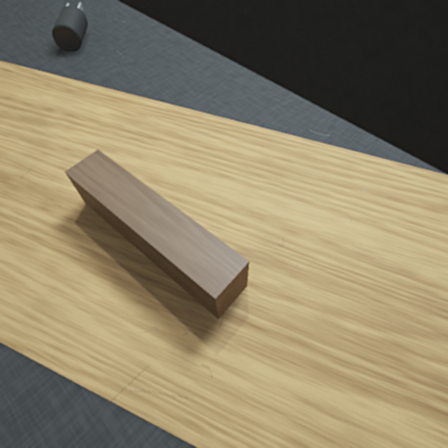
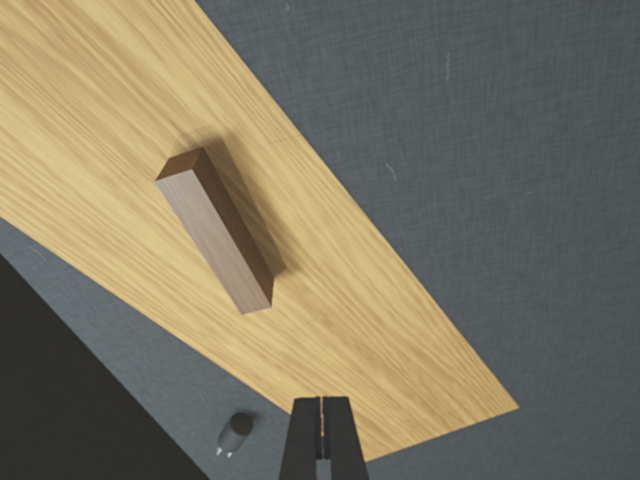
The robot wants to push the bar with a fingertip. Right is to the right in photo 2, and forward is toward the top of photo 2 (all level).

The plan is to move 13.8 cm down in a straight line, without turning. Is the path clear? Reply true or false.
true
